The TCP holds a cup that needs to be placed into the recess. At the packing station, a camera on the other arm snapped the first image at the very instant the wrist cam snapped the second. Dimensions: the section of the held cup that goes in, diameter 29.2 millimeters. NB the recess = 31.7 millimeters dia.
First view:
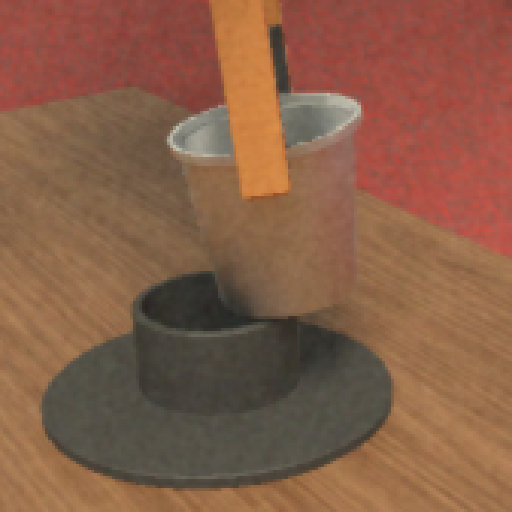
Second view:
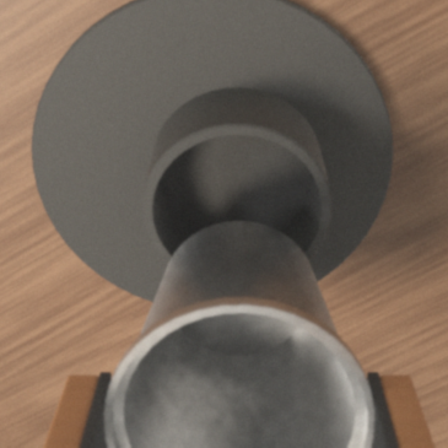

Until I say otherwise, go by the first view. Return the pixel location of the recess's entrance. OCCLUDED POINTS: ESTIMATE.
(214,300)
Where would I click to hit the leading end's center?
(289,288)
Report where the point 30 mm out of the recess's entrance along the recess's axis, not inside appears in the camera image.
(204,166)
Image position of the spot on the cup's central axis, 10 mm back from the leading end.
(282,245)
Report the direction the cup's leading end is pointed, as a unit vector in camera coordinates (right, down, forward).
[0.18, 0.88, 0.43]
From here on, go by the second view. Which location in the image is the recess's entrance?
(237,211)
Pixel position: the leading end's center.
(239,290)
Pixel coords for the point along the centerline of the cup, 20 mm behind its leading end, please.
(239,354)
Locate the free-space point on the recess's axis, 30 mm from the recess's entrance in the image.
(238,316)
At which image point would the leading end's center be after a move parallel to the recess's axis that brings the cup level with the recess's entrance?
(239,284)
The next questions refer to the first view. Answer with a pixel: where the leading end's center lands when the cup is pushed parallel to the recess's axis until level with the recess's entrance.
(289,297)
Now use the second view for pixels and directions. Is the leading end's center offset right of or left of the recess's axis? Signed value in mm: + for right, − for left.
0.2
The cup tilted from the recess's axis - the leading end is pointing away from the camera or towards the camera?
away
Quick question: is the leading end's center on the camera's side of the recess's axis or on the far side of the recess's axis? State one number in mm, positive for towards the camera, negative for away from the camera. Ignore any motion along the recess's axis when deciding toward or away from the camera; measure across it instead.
-16.1
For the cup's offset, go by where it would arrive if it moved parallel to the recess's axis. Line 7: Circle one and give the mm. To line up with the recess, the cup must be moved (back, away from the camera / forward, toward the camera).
Forward, toward the camera, 16.1 mm
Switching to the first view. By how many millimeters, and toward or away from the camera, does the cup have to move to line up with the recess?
0.8 mm away from the camera.
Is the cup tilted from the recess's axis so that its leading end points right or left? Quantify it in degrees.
6 degrees right
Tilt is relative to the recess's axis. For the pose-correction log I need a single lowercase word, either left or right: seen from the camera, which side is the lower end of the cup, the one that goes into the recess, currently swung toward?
right
